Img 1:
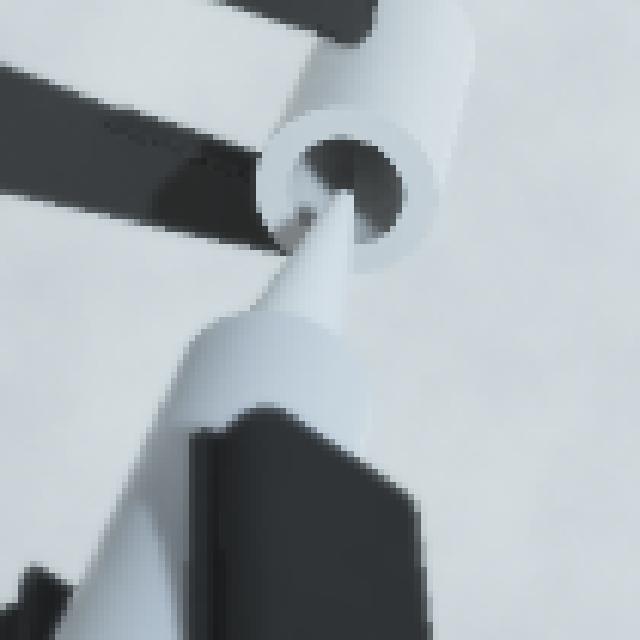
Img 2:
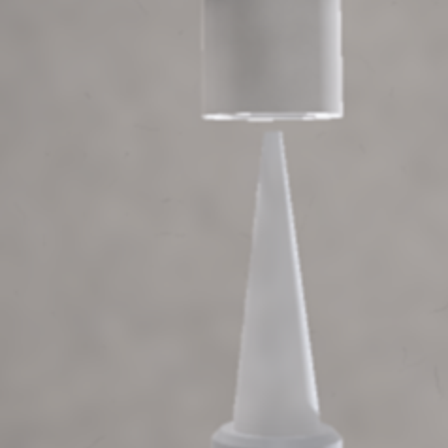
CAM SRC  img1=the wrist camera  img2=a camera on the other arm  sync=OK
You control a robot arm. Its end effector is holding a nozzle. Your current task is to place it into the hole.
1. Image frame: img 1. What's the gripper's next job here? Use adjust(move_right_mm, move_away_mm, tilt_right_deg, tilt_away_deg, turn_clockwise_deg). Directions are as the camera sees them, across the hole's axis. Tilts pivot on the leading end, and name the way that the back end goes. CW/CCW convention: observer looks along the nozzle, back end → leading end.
adjust(0.0, 0.0, 0, 0, 0)
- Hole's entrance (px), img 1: [346, 192]
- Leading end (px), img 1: [343, 200]
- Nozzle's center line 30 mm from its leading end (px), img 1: [286, 358]
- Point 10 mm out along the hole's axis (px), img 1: [329, 238]
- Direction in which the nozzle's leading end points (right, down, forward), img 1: [0.19, -0.38, 0.91]
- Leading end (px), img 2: [272, 132]
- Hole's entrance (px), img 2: [272, 116]
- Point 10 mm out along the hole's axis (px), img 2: [273, 198]
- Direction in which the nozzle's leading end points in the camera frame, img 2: [-0.01, -0.99, 0.13]
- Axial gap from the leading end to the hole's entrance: 2 mm
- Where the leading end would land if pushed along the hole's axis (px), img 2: [272, 116]
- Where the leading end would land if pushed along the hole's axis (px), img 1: [346, 192]
